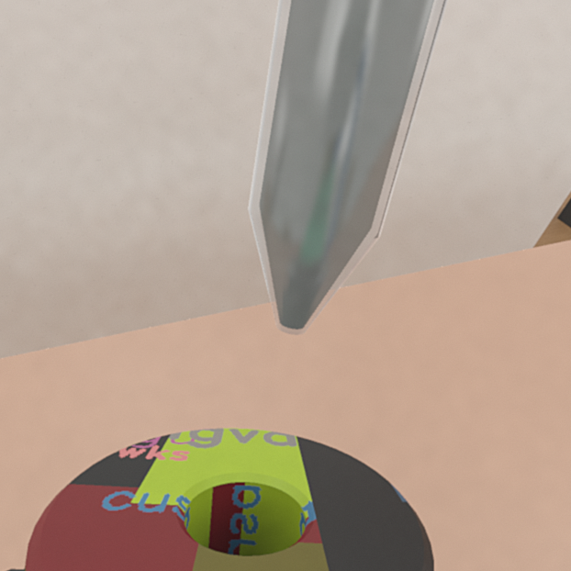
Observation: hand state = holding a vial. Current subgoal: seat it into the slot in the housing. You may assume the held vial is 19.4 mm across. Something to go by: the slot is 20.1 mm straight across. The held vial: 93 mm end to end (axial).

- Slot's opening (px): (246, 506)
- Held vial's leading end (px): (290, 328)
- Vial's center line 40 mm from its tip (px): (353, 37)
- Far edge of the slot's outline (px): (251, 476)
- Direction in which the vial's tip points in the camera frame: [-0.18, 0.91, 0.38]
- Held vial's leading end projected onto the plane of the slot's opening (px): (275, 502)
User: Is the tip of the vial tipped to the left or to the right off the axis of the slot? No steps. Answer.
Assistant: Left
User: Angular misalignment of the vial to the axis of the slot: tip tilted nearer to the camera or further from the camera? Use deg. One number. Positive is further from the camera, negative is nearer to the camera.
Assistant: 18
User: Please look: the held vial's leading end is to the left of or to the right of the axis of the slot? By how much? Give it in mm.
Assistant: Right, 4.8 mm
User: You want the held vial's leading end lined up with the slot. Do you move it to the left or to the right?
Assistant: Left
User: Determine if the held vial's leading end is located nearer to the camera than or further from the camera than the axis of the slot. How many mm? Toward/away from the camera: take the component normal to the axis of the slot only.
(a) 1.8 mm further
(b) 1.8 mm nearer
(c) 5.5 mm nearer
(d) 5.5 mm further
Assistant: a
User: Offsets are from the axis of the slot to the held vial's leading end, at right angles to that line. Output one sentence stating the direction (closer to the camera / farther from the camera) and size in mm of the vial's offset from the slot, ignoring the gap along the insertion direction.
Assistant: The vial is 1.8 mm farther from the camera.
